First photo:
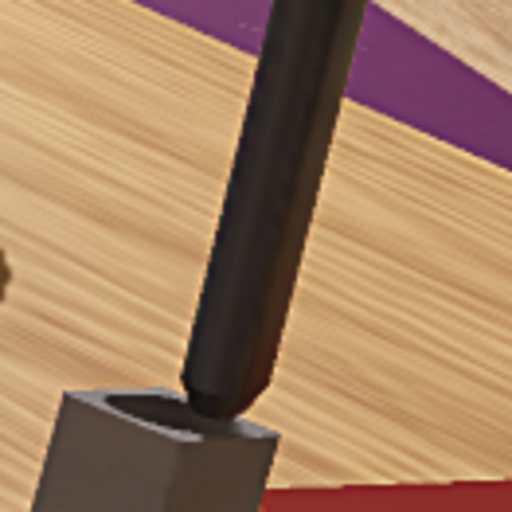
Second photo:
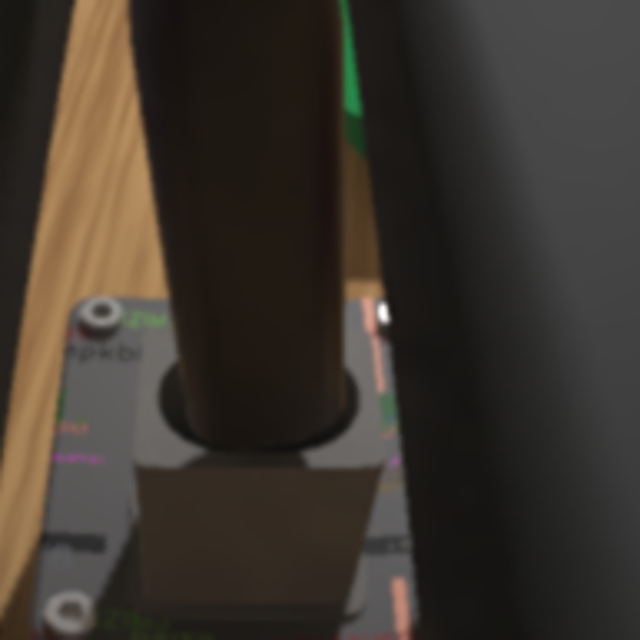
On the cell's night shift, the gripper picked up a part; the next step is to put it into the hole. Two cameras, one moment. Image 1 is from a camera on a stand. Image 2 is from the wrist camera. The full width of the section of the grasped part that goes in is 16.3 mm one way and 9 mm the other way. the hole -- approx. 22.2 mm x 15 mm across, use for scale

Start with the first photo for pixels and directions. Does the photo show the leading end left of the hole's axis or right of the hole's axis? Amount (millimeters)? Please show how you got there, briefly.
Leading end at (217, 410), hole at (174, 413)
Gap along the axis ≈ 2.4 mm
Pushed straight in, it lands at (212, 427)
Its miss has a component of 41.1 px right
Scale that way ≈ 7.78 px/mm
Offset = 41.1 / 7.78 = 5.3 mm
=> 5.3 mm right

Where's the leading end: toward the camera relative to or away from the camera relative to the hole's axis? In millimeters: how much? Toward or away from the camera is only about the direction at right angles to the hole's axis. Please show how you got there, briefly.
The first photo: leading end at (217, 410), hole at (174, 413)
The second photo: leading end at (267, 426), hole at (259, 396)
Let g be the gap along the axis, d the offset away from the first photo's camera, and s the offset to the right in the first photo
s ≈ 5.3 mm
In the first photo it looks 2.0 mm out along the axis: 0.98 g + 0.19 d = 2.0
In the second photo it looks 1.2 mm across the axis (right is positive): 0.84 d + 0.54 s = 1.2
Solving: g = 2.4 mm, d = -2.0 mm
=> 2.0 mm toward

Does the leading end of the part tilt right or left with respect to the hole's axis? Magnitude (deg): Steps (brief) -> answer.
Leading end at (217, 410)
50 mm back along its center line: (312, 32)
If it were straight, that would be at (327, 32)
The difference has a component of 15.0 px left
At about 8.04 px/mm, that's 15.0 / 8.04 = 1.9 mm
Its tail end leans asin(1.9 / 50) = 2° that way, so its leading end points right
=> 2 degrees right

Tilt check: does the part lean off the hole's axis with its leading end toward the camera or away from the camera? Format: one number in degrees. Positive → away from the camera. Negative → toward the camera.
5

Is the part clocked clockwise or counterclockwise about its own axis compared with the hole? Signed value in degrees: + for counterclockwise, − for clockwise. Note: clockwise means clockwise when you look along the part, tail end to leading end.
9

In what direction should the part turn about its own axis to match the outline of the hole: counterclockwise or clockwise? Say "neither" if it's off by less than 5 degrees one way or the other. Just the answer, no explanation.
clockwise
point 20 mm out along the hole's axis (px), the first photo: (216, 265)
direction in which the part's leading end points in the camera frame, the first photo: [-0.24, 0.93, 0.28]
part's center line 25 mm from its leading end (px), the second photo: (256, 280)
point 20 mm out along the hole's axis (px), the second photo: (267, 284)
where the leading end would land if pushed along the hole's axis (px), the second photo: (266, 438)

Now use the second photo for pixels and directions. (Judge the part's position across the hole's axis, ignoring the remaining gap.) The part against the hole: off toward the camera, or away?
toward the camera

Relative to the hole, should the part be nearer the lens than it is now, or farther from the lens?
Farther

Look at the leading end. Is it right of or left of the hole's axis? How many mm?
1.2 mm right

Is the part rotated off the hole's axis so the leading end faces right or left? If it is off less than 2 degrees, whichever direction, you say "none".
right

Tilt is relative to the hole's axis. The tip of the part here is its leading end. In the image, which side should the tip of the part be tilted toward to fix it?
Left
